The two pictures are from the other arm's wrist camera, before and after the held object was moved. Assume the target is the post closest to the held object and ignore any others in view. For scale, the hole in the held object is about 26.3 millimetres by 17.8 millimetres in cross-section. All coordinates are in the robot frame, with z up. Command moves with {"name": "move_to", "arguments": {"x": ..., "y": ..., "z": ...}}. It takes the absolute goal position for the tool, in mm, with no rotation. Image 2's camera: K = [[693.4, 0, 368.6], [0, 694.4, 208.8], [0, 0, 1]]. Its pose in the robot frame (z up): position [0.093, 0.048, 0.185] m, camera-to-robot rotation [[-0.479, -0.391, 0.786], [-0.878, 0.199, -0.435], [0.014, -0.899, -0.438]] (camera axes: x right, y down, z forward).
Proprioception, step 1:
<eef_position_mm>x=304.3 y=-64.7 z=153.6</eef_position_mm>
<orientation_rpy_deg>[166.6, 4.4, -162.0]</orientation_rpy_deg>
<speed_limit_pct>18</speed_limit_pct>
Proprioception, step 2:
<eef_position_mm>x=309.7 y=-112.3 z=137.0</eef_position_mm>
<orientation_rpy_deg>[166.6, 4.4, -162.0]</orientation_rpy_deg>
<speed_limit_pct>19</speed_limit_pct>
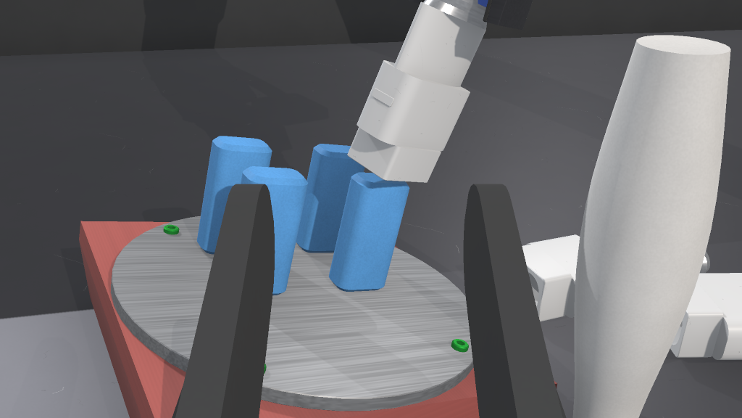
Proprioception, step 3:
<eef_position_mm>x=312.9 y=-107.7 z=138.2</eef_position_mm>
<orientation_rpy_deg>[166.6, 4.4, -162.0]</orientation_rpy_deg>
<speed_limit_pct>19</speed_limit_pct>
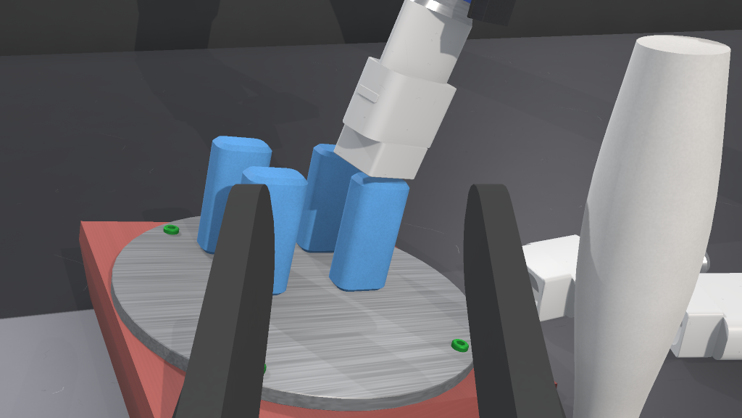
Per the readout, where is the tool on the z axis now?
138.2 mm
